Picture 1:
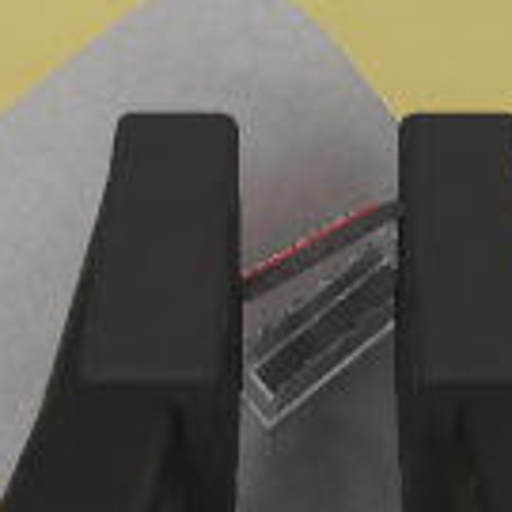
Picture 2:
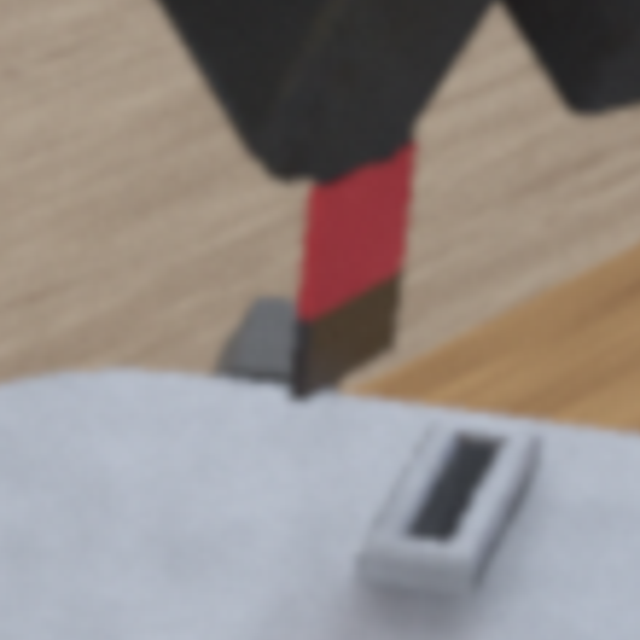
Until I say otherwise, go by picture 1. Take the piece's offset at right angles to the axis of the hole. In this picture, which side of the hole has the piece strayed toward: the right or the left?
It has strayed toward the left.
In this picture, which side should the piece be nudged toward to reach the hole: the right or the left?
It should be nudged toward the right.
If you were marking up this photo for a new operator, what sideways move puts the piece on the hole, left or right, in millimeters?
Right, 2.6 mm
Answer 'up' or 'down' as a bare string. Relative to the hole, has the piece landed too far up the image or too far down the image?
up
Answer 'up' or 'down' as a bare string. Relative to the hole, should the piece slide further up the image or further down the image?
down
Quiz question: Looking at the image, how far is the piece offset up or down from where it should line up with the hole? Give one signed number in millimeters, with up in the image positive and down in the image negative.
+5.6 mm
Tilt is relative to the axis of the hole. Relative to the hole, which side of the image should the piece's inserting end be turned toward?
Right
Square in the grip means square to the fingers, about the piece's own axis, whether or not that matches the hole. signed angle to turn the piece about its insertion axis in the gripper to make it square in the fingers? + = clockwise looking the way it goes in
+29°
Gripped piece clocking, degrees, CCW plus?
+29°
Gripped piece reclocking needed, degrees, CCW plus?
-29°
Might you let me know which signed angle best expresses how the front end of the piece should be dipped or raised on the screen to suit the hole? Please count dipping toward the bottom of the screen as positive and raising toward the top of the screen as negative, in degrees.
-4°
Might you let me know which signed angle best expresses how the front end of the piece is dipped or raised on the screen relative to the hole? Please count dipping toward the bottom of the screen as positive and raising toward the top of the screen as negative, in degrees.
+4°
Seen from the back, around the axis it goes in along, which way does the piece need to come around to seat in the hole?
Counterclockwise
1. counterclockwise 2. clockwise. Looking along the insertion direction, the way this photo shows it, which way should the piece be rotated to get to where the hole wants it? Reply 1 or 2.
1
